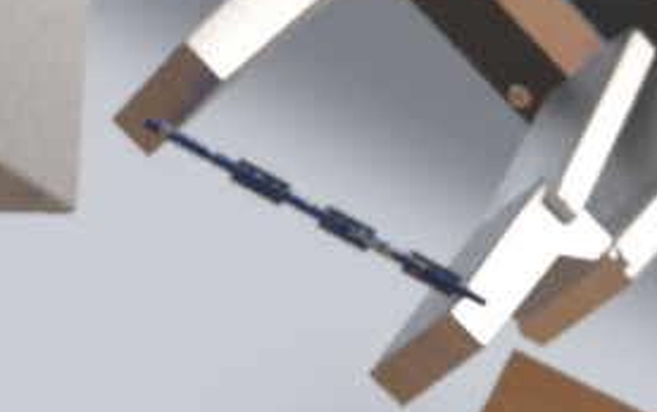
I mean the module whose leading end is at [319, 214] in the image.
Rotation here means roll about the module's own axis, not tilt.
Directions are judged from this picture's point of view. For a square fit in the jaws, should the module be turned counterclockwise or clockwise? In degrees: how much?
17° clockwise
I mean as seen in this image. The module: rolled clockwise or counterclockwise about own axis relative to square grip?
Counterclockwise
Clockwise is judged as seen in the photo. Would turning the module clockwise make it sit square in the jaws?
Yes
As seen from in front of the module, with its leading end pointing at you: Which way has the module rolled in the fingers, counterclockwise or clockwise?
Counterclockwise
